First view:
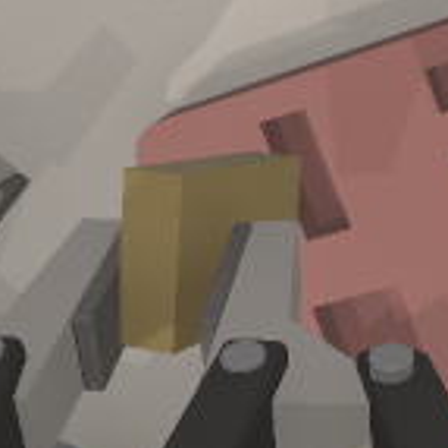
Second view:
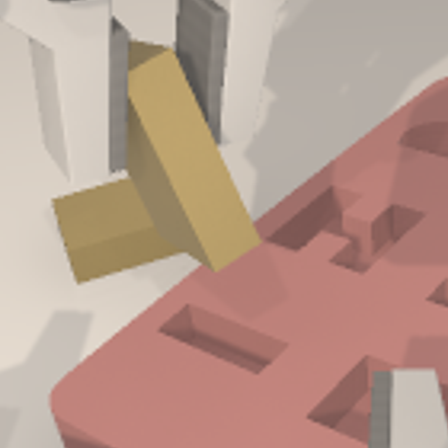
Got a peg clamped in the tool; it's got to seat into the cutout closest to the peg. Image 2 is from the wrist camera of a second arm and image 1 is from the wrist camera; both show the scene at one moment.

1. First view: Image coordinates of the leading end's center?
[272, 225]

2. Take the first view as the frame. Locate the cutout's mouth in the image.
[305, 176]

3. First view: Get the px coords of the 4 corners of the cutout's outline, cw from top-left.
[258, 123], [304, 108], [351, 228], [307, 241]

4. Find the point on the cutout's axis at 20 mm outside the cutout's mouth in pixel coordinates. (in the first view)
[269, 219]

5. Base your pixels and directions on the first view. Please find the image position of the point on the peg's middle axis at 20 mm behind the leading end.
[200, 246]

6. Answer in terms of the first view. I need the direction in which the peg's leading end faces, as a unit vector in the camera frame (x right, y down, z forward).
[0.32, -0.06, 0.94]

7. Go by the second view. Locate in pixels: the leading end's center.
[207, 239]

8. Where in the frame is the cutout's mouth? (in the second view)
[221, 337]

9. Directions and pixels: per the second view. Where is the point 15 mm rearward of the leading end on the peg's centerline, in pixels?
[166, 154]

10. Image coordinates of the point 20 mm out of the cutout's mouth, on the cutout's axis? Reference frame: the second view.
[202, 236]

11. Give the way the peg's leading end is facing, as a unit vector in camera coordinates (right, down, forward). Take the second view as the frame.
[0.32, 0.79, 0.51]

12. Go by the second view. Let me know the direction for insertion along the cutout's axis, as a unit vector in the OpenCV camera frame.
[0.05, 0.80, 0.60]

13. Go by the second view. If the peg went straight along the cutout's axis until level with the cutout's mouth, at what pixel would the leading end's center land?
[226, 339]

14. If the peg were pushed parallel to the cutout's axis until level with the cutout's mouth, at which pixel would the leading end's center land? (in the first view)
[308, 181]

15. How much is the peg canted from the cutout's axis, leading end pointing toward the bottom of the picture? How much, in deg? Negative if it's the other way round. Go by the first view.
13

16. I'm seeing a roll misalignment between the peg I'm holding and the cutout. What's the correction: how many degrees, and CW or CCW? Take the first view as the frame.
21° CCW

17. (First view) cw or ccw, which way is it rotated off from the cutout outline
cw

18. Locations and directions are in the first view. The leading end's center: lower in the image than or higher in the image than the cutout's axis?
lower

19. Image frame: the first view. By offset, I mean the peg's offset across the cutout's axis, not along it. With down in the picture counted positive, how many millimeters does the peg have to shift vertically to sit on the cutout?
-1.0 mm
